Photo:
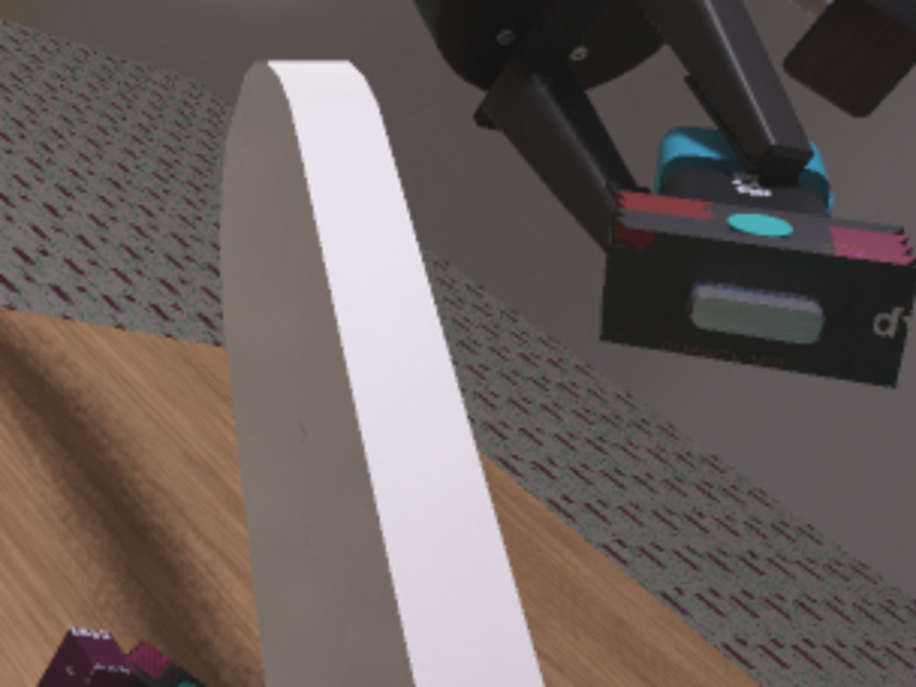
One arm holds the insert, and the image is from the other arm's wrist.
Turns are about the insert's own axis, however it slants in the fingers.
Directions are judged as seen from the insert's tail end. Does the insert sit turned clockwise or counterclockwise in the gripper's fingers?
clockwise
